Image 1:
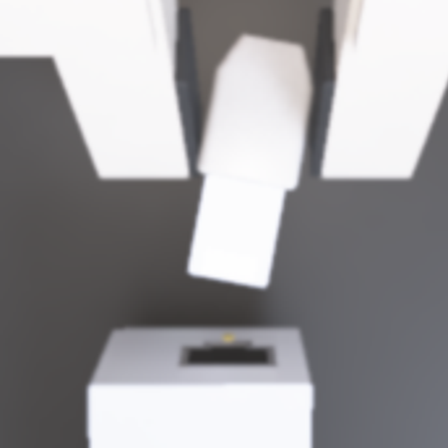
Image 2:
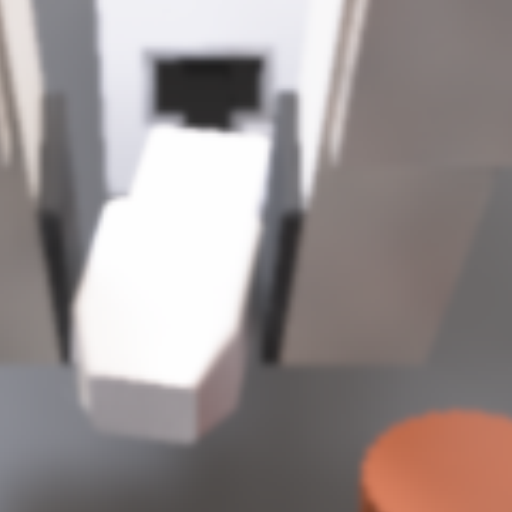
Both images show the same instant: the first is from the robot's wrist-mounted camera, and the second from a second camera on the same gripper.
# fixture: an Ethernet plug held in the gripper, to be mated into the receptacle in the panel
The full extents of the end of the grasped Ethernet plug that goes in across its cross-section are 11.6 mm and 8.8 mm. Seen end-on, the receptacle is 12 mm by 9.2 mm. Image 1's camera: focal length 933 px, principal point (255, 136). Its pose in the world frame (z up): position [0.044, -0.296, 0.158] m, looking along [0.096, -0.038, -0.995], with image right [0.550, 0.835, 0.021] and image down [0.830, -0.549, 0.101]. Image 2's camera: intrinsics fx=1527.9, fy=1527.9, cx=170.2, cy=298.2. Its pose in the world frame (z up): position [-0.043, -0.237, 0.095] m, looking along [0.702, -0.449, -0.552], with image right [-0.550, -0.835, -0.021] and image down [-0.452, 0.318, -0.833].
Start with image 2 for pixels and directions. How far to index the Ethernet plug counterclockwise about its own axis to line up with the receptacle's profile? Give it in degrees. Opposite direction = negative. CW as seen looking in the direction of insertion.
1
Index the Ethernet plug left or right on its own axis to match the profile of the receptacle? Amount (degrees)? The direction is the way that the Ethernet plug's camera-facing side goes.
1 degree left
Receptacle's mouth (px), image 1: (227, 356)
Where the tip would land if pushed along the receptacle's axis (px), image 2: (208, 110)
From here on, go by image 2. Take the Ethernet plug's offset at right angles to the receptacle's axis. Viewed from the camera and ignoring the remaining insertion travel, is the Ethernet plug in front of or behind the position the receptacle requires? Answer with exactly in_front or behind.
behind
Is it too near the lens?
No
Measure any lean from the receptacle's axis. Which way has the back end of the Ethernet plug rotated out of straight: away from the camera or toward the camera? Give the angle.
Away from the camera, 8°
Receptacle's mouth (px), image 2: (208, 85)
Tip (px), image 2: (211, 159)
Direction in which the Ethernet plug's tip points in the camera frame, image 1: [-0.18, 0.98, -0.06]
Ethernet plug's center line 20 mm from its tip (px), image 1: (251, 148)
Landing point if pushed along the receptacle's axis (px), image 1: (227, 349)
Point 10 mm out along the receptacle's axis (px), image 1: (227, 290)
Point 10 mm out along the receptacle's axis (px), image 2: (210, 127)
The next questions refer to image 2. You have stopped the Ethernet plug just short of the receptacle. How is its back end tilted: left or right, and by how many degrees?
Left, 11°
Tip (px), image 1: (227, 277)
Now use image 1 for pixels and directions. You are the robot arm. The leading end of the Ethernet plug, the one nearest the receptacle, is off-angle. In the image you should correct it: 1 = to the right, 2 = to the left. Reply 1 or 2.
1
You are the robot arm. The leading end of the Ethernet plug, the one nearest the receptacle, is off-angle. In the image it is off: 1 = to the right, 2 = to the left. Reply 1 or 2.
2
